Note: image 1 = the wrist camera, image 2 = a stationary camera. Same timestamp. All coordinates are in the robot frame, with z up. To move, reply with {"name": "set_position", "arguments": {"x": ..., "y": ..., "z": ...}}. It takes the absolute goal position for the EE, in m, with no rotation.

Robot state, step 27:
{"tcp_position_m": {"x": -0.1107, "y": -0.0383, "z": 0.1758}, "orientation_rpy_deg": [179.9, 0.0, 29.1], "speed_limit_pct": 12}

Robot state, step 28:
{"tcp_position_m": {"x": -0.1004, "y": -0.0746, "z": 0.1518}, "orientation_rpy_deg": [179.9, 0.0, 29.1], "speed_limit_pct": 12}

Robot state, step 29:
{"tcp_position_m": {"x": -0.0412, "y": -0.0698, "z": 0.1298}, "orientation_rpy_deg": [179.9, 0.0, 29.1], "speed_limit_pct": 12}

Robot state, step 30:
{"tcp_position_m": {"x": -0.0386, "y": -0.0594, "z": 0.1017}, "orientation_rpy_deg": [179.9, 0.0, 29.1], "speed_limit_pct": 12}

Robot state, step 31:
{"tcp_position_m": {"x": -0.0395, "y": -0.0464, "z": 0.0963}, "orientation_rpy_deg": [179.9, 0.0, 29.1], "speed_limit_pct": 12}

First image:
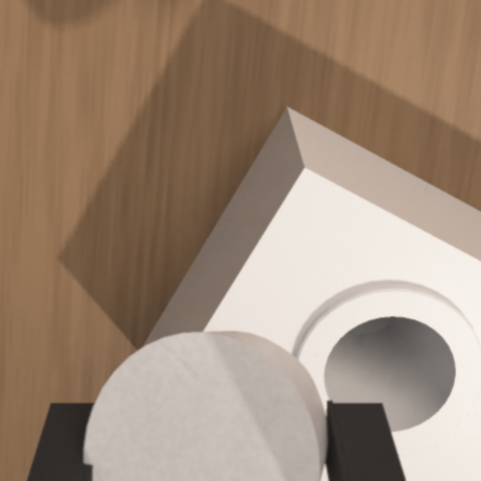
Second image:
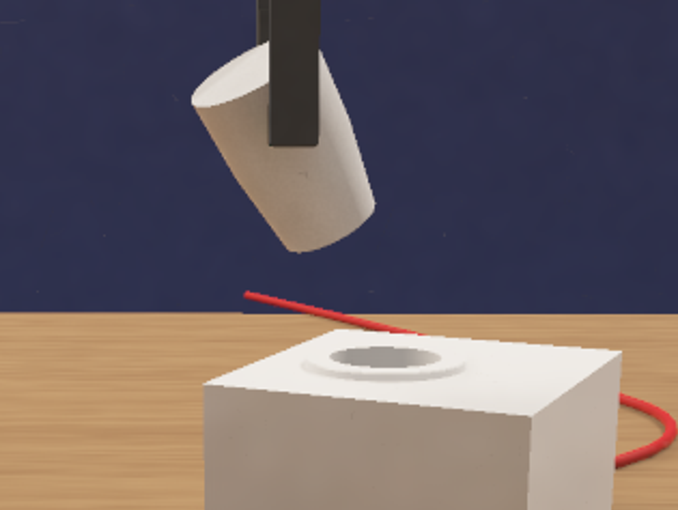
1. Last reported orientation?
[179.9, 0.0, 29.1]
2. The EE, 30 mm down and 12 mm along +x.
{"name": "set_position", "arguments": {"x": -0.0275, "y": -0.0464, "z": 0.0663}}
